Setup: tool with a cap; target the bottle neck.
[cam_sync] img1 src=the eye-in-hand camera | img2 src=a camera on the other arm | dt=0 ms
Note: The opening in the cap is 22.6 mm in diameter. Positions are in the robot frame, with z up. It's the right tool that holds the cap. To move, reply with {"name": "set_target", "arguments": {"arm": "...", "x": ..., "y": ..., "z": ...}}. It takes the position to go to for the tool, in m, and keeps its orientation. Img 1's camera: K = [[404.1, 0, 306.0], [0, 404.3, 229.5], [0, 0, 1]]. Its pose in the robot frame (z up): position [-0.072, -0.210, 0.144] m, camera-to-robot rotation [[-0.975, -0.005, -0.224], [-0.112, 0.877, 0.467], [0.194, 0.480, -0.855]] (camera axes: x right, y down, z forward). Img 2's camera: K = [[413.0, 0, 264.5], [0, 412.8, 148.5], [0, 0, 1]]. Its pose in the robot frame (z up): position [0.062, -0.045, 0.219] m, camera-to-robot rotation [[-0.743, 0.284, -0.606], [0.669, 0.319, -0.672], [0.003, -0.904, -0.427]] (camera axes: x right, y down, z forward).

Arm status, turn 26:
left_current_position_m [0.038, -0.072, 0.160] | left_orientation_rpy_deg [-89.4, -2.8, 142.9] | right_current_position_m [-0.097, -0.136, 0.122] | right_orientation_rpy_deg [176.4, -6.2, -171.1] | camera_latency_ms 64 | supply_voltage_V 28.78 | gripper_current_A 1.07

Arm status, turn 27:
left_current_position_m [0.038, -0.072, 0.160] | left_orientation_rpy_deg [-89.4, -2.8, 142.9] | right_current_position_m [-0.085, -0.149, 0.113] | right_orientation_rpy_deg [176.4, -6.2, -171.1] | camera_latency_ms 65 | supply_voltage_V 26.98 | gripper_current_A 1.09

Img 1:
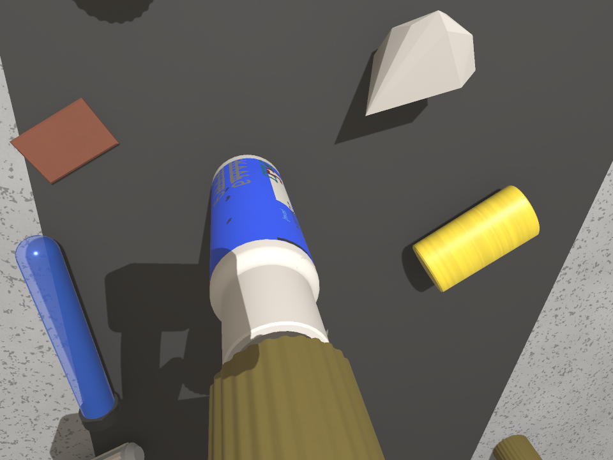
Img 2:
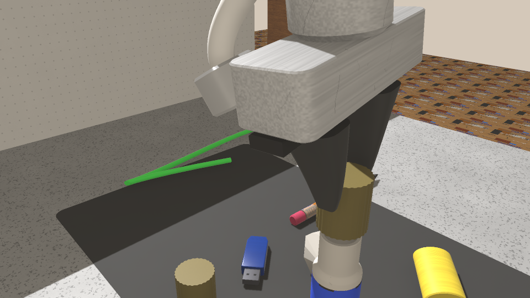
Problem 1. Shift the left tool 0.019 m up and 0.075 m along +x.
{"name": "set_target", "arguments": {"arm": "left", "x": 0.113, "y": -0.072, "z": 0.179}}

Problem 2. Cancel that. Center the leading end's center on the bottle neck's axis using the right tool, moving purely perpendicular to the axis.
{"name": "set_target", "arguments": {"arm": "right", "x": -0.085, "y": -0.149, "z": 0.113}}

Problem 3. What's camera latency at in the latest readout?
65 ms
